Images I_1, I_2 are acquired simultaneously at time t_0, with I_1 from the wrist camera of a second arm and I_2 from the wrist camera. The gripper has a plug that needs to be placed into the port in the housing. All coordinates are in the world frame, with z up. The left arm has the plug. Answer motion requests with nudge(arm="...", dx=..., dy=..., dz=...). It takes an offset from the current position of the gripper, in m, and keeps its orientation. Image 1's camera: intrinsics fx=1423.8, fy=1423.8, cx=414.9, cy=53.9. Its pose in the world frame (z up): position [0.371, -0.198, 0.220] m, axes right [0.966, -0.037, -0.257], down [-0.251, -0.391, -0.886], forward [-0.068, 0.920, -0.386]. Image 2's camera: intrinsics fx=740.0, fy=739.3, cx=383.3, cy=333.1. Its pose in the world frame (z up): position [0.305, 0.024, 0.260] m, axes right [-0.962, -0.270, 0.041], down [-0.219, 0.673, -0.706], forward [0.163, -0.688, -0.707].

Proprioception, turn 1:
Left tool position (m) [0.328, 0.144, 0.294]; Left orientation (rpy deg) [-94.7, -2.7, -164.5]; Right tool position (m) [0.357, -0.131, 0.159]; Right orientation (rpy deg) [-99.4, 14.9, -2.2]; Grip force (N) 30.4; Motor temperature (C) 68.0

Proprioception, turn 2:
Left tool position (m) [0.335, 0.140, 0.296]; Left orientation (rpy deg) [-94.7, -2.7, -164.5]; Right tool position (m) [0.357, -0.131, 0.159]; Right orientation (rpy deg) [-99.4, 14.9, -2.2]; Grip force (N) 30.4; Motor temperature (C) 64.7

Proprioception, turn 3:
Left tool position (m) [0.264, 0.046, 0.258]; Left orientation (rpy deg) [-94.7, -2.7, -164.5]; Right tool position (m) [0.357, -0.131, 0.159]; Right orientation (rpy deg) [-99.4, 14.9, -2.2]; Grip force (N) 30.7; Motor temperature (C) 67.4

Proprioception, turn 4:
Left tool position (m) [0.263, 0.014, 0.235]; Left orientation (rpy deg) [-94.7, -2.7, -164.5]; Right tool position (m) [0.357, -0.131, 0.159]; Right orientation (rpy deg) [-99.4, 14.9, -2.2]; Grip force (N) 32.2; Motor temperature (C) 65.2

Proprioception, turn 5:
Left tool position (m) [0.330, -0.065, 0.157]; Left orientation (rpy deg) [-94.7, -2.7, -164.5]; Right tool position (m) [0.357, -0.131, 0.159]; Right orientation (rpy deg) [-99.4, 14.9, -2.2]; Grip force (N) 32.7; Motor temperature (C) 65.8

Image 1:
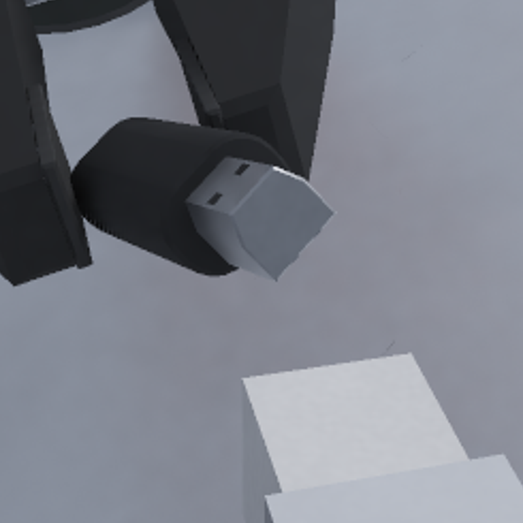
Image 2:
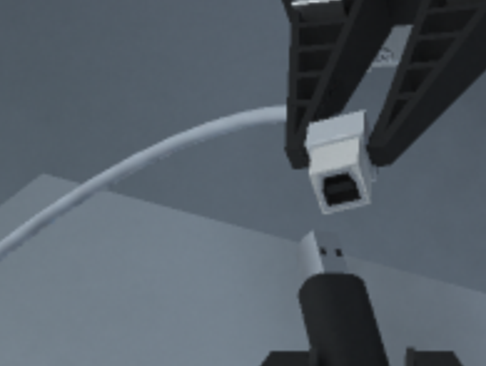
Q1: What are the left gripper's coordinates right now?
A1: [0.330, -0.065, 0.157]
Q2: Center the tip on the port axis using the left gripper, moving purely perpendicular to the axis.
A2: nudge(arm="left", dx=-0.003, dy=-0.001, dz=-0.002)
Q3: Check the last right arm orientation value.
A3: [-99.4, 14.9, -2.2]
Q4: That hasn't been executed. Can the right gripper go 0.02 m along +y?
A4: nudge(arm="right", dx=0.000, dy=0.020, dz=0.000)
